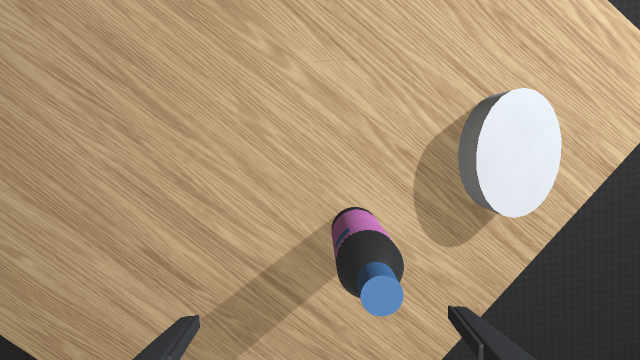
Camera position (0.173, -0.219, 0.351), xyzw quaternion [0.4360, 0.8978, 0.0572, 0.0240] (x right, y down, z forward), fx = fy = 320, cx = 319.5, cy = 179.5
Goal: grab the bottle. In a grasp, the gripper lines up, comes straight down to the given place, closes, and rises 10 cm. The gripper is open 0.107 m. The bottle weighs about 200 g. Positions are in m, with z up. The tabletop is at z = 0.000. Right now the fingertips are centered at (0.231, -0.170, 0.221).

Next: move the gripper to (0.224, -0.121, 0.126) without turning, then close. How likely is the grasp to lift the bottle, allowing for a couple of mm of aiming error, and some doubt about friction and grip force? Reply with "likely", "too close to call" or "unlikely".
likely

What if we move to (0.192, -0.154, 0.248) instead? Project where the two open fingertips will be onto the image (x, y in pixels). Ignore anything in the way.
(274, 307) and (589, 295)

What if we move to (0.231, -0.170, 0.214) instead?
(205, 312) and (441, 303)

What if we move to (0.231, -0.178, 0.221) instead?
(185, 310) and (434, 301)

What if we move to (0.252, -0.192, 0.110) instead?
(213, 244) and (351, 239)

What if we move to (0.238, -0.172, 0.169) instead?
(221, 278) and (401, 272)

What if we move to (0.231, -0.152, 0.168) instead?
(257, 288) and (434, 281)

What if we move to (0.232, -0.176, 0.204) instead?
(202, 294) and (423, 286)
